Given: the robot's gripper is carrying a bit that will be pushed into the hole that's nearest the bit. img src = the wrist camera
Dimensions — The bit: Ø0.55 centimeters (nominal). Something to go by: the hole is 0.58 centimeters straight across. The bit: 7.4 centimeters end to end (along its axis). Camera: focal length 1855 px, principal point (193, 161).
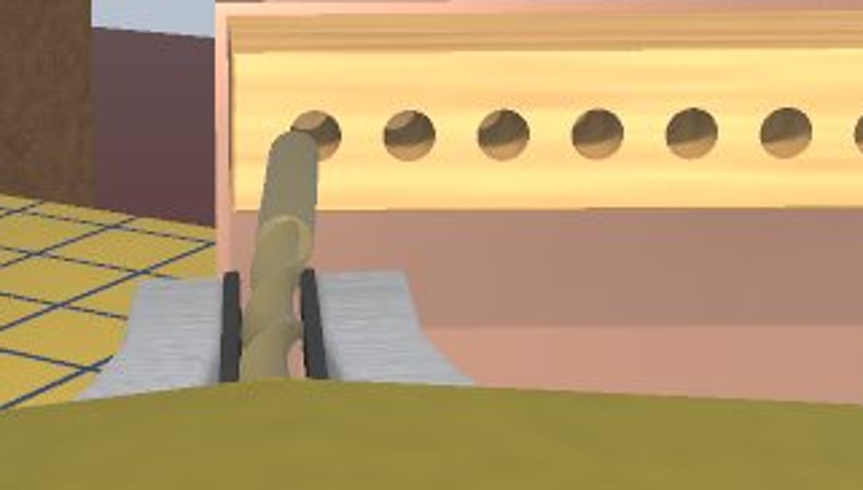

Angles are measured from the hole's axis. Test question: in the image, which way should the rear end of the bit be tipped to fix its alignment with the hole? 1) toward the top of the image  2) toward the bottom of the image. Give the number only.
1
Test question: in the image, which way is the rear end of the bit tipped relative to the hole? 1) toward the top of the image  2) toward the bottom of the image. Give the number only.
2
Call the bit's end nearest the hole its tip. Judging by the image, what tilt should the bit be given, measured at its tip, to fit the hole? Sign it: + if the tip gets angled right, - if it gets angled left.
-4°
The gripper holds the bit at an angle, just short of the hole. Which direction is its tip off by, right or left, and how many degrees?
Right, 4 degrees
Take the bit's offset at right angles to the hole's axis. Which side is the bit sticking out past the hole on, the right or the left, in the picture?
left
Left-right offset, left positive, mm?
2.3 mm
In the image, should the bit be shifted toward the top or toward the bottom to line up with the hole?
Toward the top
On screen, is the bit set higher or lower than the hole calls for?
lower
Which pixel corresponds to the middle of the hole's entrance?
(315, 136)
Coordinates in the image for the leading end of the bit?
(294, 154)
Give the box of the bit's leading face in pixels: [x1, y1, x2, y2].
[274, 134, 314, 173]
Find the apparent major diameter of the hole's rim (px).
53 px
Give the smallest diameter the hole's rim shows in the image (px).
51 px
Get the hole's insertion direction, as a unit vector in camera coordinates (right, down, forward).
[0.00, -0.21, 0.98]
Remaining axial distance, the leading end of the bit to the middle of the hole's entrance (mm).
Hard to tell when looking along the axis: probably 0 to 5 mm. A look from the side would settle it.
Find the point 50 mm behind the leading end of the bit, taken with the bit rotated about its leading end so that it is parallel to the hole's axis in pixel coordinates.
(324, 280)
